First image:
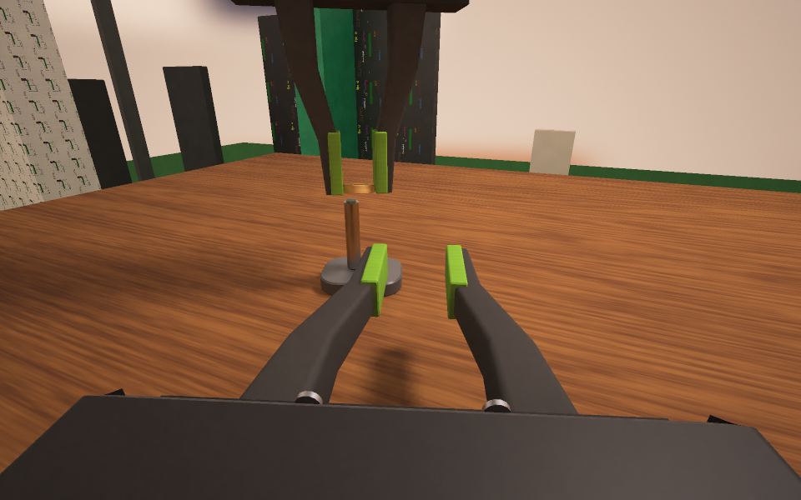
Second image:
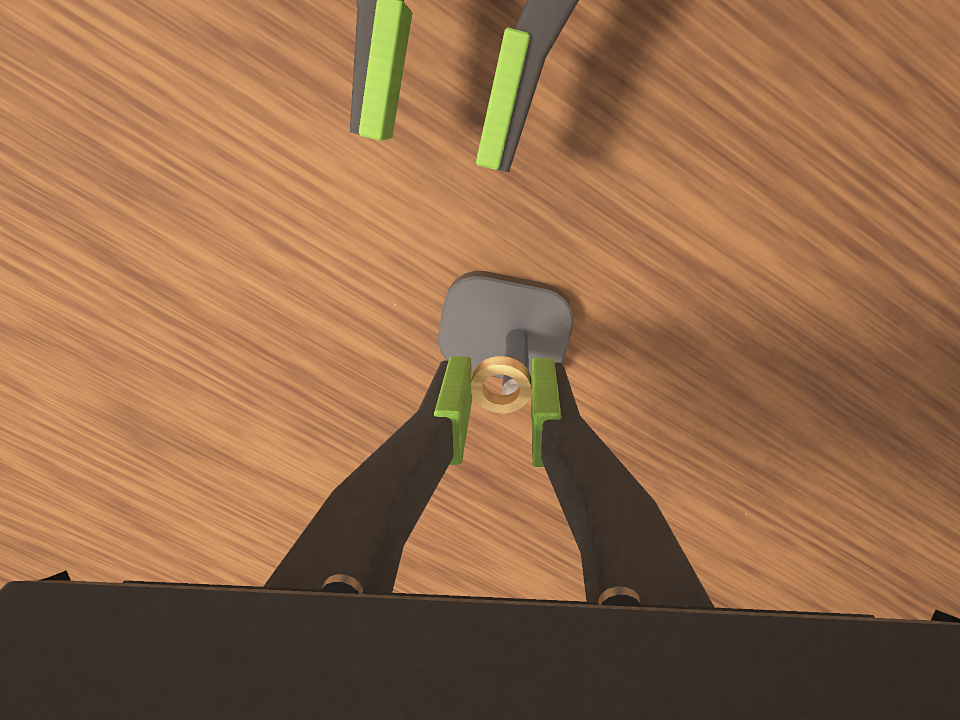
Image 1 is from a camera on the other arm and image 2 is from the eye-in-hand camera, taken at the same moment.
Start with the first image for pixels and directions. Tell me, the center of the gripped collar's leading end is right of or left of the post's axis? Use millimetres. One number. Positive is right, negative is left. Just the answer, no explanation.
4.3

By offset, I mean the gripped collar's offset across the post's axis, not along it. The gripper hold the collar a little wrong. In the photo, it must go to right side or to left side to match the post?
Left side

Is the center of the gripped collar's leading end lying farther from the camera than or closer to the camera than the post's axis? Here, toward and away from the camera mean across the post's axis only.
Closer

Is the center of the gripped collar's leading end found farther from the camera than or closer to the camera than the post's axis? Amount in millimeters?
6.6 mm closer

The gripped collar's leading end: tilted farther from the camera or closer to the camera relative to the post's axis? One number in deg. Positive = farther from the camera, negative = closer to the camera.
-9
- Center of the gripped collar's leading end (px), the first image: (358, 192)
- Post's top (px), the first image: (351, 200)
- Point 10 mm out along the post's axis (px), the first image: (350, 181)
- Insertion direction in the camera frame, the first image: [0.00, 0.92, 0.39]
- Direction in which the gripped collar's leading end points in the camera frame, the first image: [0.00, 0.97, 0.23]
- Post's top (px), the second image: (515, 392)
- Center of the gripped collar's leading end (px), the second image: (501, 380)
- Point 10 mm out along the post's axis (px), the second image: (515, 409)
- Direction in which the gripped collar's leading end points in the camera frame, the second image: [0.10, -0.57, 0.82]
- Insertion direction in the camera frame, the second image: [0.07, -0.43, 0.90]
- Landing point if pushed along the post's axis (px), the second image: (502, 371)
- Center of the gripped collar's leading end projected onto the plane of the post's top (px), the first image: (359, 203)

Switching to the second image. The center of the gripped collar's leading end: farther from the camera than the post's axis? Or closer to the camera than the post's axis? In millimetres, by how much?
6.7 mm closer

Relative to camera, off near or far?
Near

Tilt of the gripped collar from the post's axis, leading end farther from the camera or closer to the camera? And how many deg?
9° closer

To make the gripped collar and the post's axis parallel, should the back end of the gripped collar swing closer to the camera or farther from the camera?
Closer
